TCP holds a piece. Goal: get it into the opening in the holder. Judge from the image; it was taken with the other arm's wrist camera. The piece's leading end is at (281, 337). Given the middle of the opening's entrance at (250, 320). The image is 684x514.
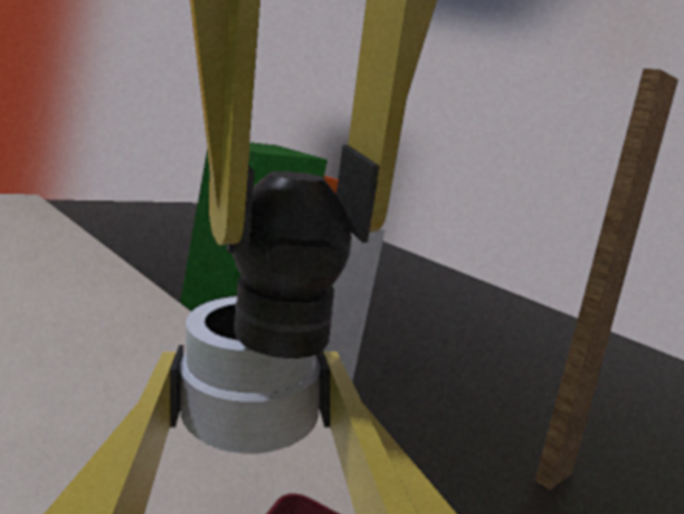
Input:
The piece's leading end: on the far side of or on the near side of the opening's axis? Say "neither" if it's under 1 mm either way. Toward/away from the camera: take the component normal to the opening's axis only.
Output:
near side
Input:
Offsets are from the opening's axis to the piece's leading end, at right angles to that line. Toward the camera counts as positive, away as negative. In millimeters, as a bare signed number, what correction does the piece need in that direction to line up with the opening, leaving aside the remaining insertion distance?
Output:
-16
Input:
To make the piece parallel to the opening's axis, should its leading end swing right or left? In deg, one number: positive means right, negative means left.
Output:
+4
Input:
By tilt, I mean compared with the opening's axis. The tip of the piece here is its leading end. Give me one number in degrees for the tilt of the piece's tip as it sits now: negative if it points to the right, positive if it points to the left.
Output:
+4°
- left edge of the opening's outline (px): (204, 319)
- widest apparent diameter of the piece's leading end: 91 px
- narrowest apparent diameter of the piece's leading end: 38 px
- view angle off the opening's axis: 66°
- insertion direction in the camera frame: [-0.01, 0.99, 0.13]
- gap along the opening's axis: 3 mm
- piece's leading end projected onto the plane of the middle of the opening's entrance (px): (280, 350)
